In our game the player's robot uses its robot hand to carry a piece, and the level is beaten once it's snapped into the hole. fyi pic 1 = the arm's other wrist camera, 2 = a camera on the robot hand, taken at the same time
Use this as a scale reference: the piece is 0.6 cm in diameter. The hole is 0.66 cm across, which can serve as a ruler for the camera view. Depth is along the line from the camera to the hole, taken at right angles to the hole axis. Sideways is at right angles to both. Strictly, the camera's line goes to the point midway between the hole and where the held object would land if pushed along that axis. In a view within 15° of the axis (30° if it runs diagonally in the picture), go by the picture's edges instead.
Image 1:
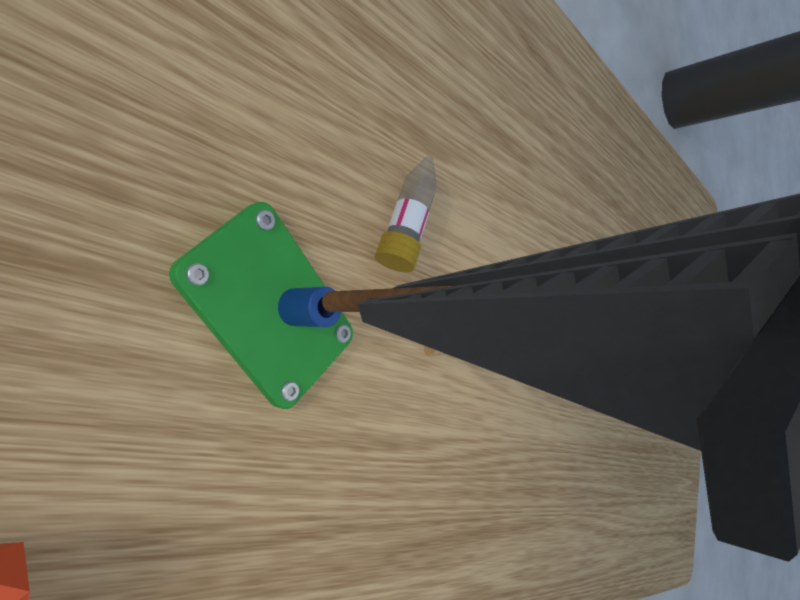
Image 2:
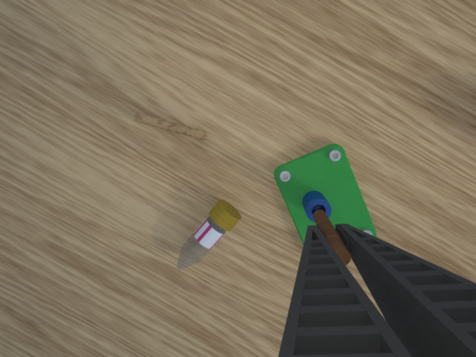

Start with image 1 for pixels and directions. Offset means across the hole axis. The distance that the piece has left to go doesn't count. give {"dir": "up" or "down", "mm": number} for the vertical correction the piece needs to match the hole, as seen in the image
{"dir": "down", "mm": 1.5}
